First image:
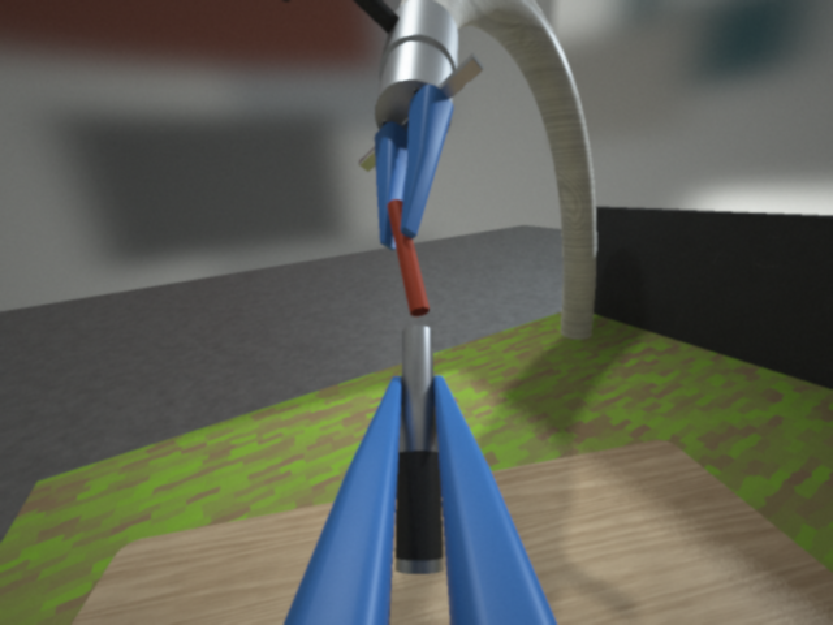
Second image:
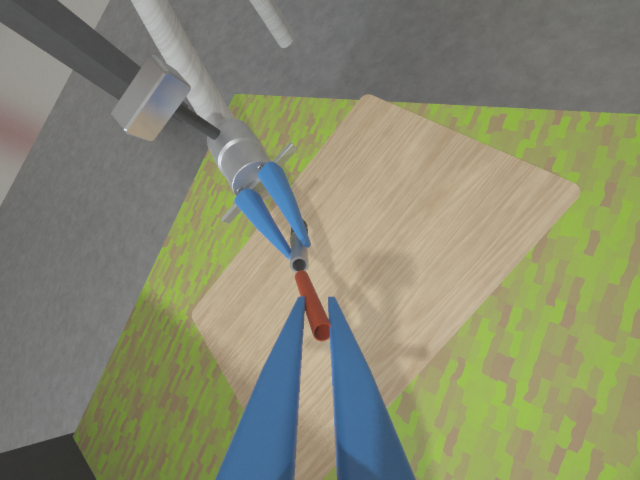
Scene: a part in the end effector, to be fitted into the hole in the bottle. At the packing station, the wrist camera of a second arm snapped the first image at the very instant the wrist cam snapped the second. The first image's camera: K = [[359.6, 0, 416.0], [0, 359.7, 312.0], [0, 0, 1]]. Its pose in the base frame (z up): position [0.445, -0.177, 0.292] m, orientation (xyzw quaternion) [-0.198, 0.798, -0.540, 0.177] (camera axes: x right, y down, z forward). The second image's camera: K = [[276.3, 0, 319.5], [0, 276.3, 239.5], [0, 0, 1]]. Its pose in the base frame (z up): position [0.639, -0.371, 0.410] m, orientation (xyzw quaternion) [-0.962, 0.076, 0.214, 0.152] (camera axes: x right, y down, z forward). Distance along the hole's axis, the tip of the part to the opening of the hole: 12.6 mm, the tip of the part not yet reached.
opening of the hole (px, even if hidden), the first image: (417, 331)
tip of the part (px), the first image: (419, 312)
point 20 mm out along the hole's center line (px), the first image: (417, 296)
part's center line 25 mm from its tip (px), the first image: (410, 272)
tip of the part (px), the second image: (301, 276)
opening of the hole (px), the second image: (299, 265)
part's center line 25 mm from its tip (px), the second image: (306, 290)
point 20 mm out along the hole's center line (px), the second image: (299, 277)
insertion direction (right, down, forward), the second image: [-0.07, -0.37, 0.93]
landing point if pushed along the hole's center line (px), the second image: (301, 269)
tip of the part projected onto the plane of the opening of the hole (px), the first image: (420, 334)
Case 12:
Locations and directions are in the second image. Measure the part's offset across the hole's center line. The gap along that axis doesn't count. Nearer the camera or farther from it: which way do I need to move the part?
Nearer the camera.
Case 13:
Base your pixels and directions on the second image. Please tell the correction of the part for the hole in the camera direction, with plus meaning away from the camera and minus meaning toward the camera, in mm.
-3.5 mm
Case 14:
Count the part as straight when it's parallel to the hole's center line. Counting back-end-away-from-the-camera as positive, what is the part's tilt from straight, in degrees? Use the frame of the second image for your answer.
-7 degrees
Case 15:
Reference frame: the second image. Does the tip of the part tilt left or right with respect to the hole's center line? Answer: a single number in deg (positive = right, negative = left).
-8
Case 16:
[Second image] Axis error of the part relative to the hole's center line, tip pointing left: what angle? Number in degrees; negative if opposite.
8
